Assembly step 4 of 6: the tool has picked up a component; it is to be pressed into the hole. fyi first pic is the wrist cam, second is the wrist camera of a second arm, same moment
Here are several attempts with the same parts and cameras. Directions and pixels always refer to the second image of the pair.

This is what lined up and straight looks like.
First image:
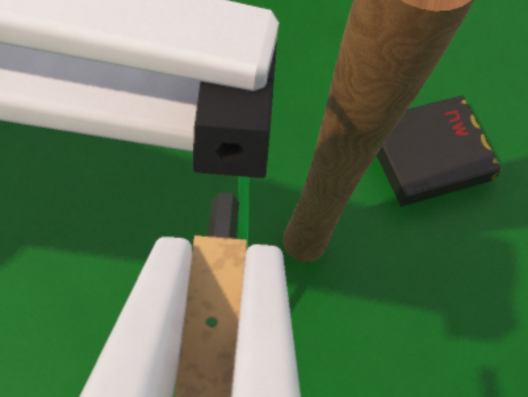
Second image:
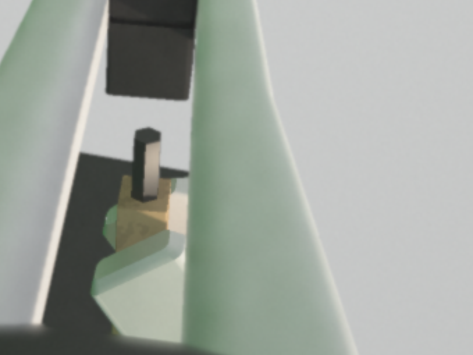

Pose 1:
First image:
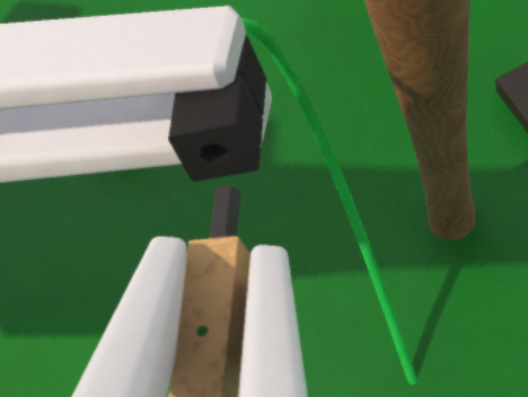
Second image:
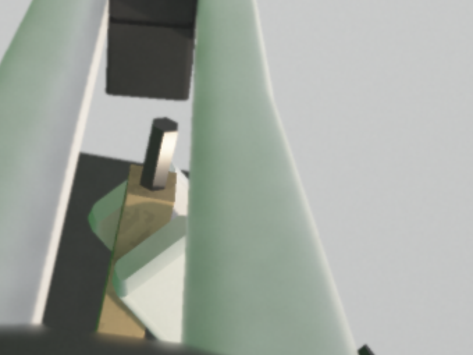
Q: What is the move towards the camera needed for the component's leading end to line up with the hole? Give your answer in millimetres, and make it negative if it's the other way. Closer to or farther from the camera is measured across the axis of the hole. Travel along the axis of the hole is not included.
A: 4
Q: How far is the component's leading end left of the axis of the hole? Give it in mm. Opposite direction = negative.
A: -3
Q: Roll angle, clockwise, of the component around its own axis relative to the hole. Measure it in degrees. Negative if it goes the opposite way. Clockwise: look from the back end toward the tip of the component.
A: 1
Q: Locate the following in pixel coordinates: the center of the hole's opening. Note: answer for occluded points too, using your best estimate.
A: [150, 74]
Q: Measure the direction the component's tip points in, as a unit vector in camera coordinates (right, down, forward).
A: [0.21, -0.93, -0.31]
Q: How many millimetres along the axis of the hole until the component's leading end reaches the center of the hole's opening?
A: 12 mm

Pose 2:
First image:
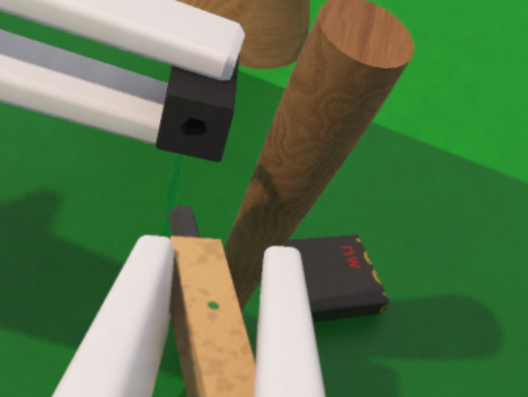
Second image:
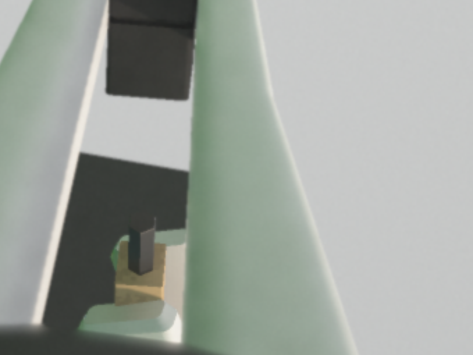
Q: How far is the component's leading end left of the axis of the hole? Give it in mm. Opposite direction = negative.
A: 0
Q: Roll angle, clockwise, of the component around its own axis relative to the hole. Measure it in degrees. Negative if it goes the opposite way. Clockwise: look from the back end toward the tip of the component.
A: 1
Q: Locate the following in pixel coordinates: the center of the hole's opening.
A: [150, 74]
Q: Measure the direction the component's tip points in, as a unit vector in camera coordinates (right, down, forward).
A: [0.06, -0.80, -0.59]
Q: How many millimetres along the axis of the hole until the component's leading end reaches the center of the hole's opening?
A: 27 mm

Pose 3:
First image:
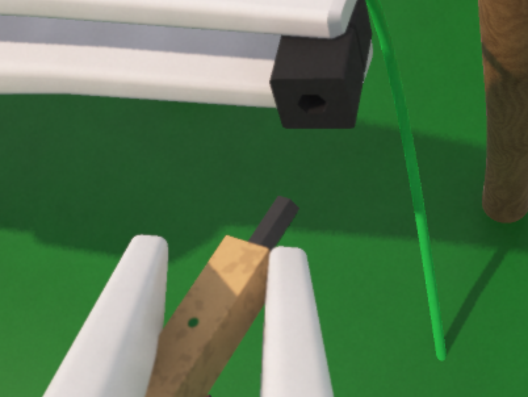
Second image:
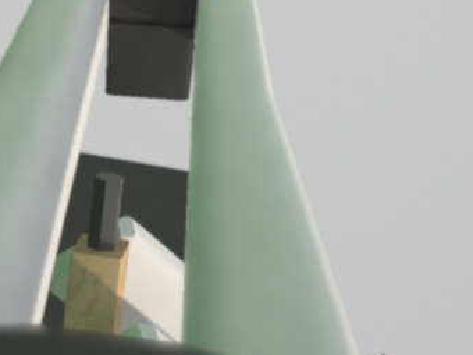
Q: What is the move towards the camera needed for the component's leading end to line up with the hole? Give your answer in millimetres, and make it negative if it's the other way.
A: -2
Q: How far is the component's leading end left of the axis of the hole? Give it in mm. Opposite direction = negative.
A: 6
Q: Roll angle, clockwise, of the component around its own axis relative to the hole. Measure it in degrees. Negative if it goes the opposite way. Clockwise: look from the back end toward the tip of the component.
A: -4
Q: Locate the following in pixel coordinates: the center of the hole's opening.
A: [150, 74]
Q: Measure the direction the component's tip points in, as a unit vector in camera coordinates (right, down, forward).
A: [0.11, -0.99, -0.03]
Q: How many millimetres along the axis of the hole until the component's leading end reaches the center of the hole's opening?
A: 17 mm

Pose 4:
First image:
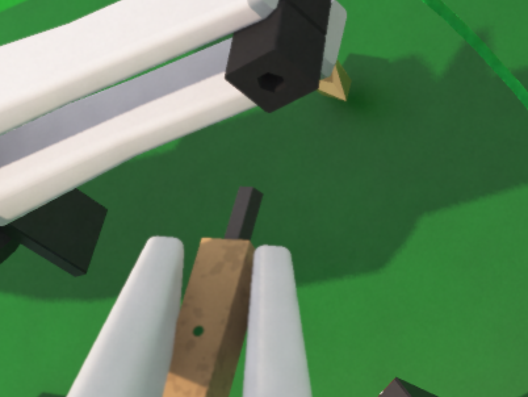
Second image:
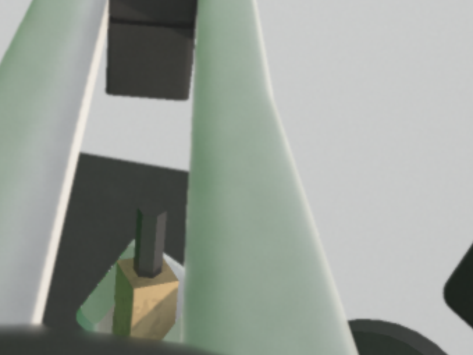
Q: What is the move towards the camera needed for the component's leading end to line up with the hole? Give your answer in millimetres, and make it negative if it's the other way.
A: 1
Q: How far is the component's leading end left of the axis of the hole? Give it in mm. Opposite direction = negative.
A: -1
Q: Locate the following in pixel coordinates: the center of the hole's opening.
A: [150, 74]
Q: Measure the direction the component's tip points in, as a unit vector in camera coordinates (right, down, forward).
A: [0.08, -0.97, -0.23]
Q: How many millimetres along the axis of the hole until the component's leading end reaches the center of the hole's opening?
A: 26 mm
